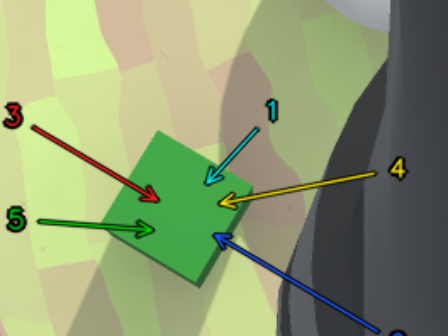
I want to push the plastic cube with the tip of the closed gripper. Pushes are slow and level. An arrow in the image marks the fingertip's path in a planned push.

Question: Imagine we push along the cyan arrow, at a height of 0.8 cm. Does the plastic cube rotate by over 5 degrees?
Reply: No
